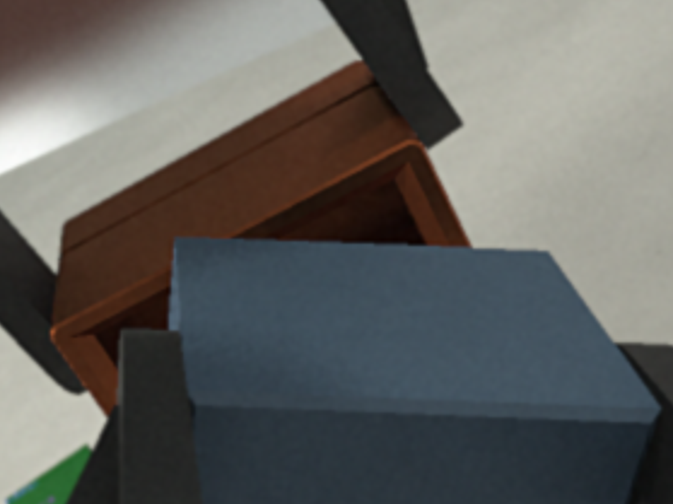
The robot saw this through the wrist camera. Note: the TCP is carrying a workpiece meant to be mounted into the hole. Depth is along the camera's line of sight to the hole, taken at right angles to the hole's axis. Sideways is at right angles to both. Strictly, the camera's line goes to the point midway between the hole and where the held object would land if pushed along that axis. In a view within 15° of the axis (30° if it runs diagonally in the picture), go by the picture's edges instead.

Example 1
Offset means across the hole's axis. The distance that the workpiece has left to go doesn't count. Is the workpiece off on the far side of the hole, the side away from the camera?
No
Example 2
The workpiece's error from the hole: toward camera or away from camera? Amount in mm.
Toward camera, 5 mm.
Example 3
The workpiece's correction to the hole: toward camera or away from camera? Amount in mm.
Away from camera, 5 mm.
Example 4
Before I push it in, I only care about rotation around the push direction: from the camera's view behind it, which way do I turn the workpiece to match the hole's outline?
Counterclockwise
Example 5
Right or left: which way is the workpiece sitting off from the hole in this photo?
right
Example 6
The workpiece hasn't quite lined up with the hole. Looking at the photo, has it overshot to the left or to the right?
It has overshot to the right.
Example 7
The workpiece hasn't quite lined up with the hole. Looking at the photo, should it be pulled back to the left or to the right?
It should be pulled back to the left.
